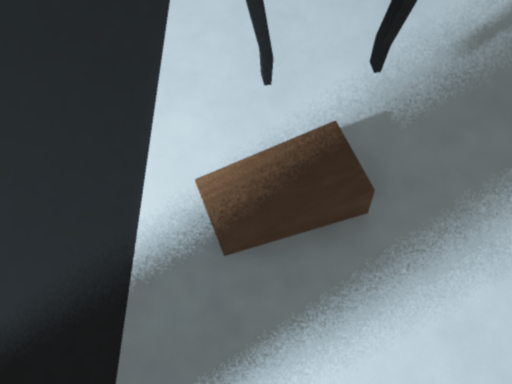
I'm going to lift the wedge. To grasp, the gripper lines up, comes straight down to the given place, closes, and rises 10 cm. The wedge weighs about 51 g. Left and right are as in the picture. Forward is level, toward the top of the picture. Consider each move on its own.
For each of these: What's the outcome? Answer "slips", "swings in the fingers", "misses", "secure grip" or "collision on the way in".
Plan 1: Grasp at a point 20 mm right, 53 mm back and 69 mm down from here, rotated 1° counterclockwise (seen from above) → misses
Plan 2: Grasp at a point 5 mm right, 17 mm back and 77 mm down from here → collision on the way in
